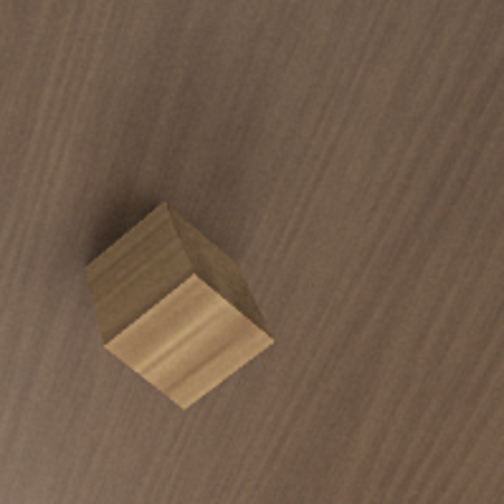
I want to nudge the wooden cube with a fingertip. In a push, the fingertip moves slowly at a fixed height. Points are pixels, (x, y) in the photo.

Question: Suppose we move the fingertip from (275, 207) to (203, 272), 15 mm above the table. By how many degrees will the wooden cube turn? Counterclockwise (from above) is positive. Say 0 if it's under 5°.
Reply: 0
